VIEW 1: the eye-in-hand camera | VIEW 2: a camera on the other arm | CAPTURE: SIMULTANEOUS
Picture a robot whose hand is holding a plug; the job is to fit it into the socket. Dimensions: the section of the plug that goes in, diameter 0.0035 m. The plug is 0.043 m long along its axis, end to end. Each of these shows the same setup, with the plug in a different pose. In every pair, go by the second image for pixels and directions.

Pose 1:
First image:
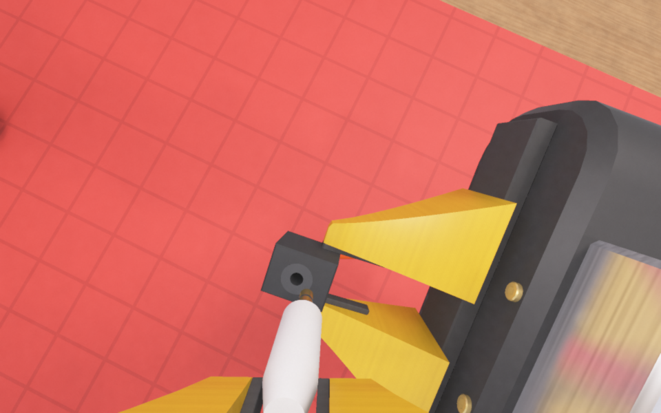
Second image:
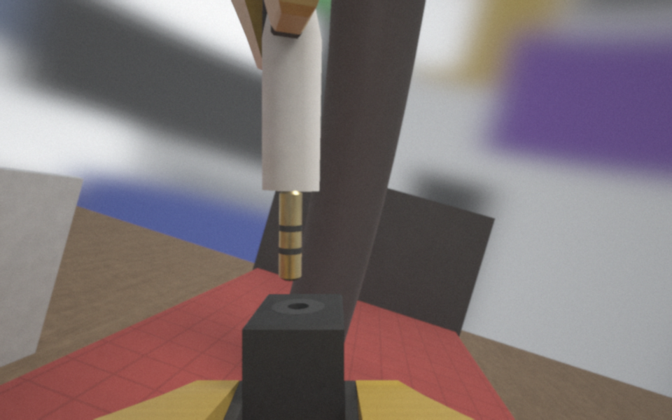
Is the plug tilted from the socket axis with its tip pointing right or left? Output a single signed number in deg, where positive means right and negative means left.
-1
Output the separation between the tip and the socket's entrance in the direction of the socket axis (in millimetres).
5.5

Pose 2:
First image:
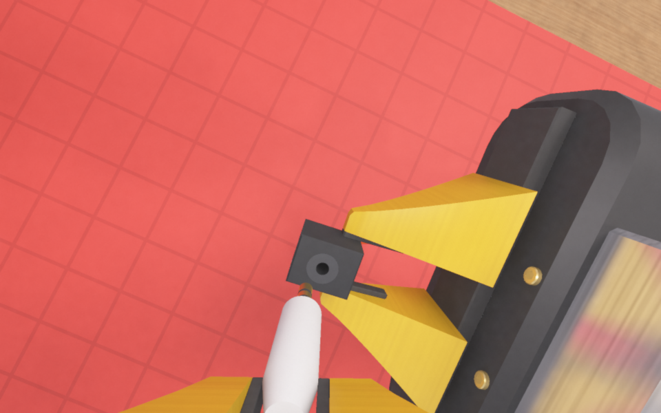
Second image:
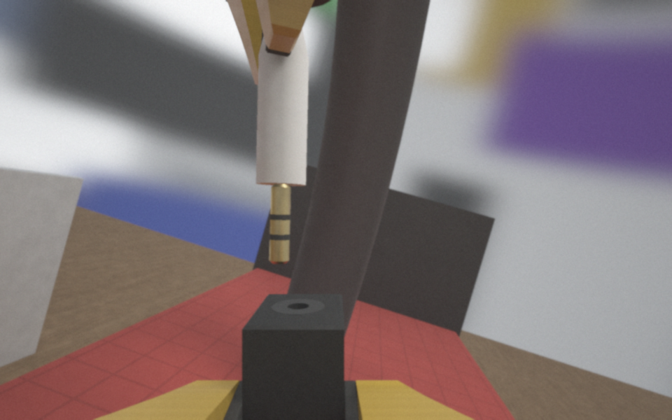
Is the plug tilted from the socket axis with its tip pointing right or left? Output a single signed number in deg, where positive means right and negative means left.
-1
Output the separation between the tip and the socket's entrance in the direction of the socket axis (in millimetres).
6.9

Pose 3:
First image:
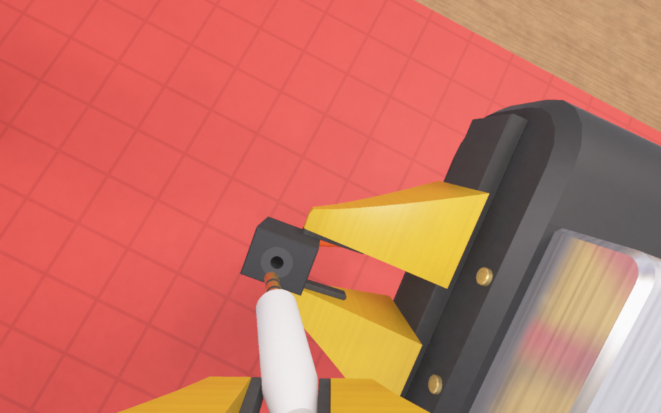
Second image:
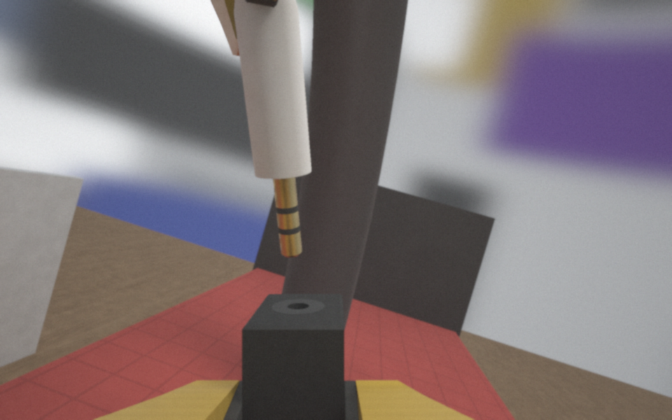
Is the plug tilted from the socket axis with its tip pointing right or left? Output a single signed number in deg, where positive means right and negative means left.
5
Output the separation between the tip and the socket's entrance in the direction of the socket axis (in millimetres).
8.9
